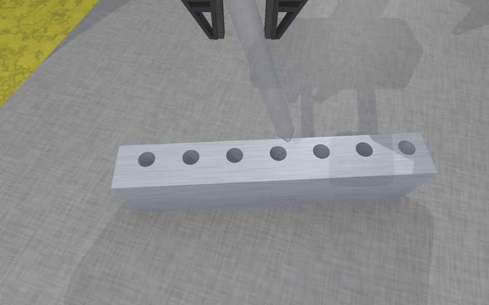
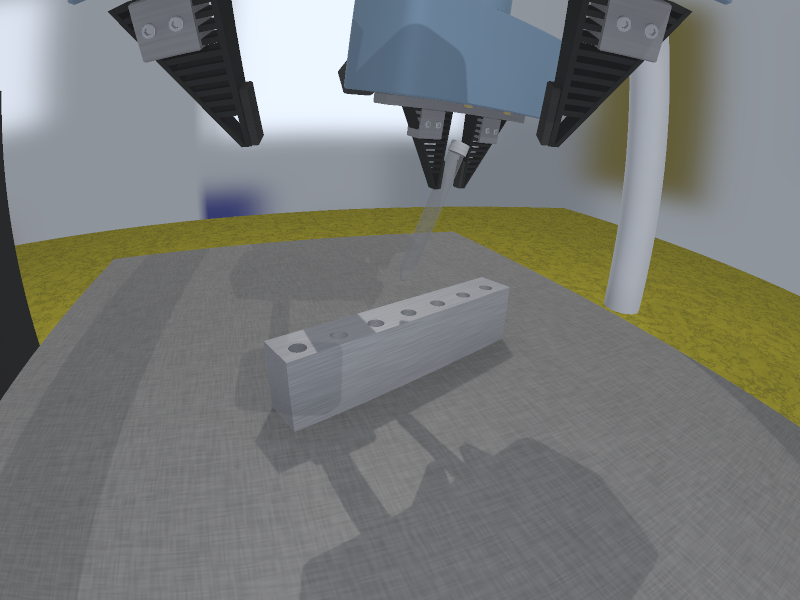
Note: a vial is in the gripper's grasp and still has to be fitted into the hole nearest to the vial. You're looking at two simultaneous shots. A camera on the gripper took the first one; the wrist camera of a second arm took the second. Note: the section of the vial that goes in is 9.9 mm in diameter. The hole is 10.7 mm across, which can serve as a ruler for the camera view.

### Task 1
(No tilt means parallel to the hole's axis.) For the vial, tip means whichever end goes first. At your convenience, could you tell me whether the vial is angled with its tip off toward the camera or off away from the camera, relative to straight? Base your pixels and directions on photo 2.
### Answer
Toward

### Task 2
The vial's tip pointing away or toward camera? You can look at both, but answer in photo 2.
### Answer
toward

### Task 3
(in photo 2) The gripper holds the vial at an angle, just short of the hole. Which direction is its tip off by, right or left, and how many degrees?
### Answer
Left, 20.0 degrees

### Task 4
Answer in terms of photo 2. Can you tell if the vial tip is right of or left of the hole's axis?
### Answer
Left

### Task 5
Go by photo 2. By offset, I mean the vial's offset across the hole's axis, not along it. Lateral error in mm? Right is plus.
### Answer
-5.1 mm

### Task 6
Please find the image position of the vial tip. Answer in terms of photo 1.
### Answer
(288, 140)

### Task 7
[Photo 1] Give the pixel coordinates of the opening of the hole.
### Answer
(278, 153)

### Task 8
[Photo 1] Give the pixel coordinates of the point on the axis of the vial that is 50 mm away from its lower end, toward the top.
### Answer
(263, 67)

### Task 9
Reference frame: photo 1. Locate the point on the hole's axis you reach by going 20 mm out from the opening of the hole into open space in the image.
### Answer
(281, 136)

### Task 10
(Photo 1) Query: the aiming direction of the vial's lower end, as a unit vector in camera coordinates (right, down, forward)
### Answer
[0.33, 0.58, 0.75]

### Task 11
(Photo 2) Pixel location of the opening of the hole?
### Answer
(408, 312)

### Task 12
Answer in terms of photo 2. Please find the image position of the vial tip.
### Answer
(402, 280)

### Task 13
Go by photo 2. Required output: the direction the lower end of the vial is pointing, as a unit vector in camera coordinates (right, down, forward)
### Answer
[-0.38, 0.89, 0.26]

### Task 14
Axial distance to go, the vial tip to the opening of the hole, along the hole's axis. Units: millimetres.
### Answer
22.1 mm

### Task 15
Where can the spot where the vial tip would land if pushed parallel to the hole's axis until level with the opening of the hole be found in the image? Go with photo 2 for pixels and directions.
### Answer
(401, 311)

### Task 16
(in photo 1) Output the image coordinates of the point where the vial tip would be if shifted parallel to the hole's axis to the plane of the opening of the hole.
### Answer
(283, 159)
